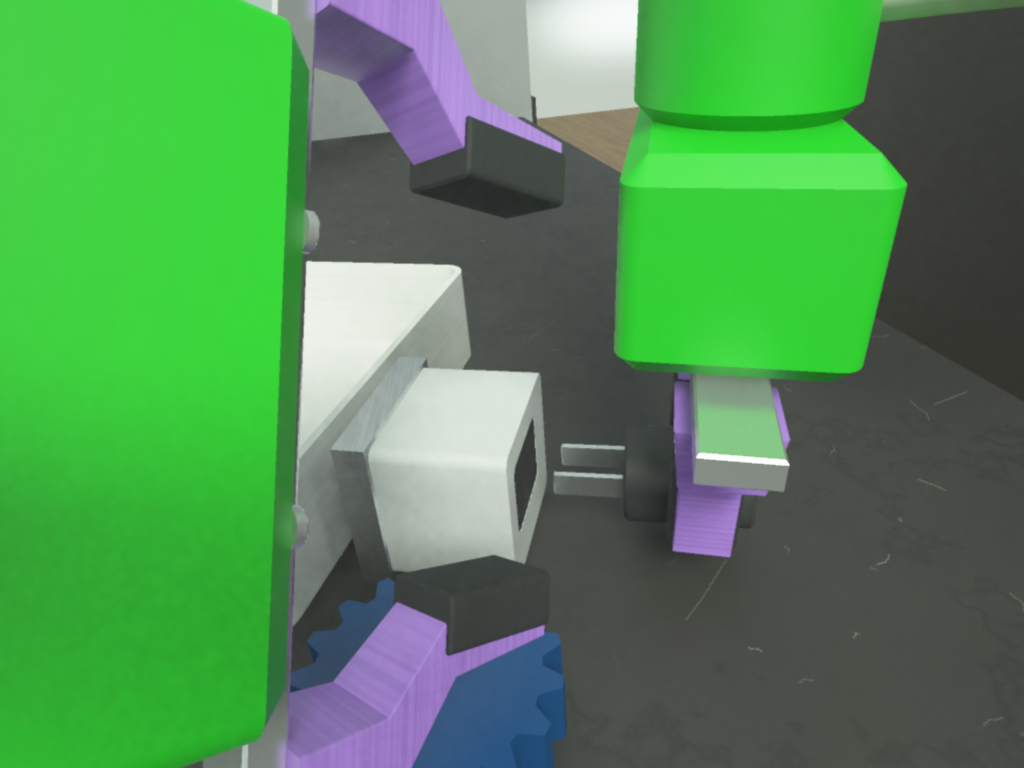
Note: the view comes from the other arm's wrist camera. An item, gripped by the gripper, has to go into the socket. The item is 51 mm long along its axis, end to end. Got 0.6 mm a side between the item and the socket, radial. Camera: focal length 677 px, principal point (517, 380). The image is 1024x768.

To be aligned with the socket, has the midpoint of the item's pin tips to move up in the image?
No

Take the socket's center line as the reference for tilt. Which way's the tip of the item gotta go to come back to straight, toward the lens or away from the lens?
Toward

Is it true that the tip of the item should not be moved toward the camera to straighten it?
No

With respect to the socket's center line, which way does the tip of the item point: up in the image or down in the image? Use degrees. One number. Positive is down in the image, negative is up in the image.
+1.3

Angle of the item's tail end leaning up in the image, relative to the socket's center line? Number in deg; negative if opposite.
+1.3

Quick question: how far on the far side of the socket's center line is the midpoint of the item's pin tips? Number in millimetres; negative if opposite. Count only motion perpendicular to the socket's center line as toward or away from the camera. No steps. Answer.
+10

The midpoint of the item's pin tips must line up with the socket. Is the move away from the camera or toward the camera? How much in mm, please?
Toward, 10 mm

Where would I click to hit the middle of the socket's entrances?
(526, 473)

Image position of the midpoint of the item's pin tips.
(557, 468)

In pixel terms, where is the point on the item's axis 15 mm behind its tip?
(612, 470)

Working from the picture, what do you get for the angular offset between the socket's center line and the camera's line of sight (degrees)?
78.9°

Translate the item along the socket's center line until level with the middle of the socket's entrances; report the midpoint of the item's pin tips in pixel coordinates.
(534, 466)
